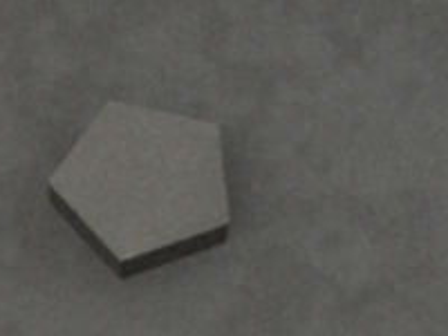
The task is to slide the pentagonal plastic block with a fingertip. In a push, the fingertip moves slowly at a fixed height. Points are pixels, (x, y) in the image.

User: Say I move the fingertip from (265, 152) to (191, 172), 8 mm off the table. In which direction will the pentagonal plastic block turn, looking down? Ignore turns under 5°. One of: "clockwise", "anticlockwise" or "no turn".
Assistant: no turn
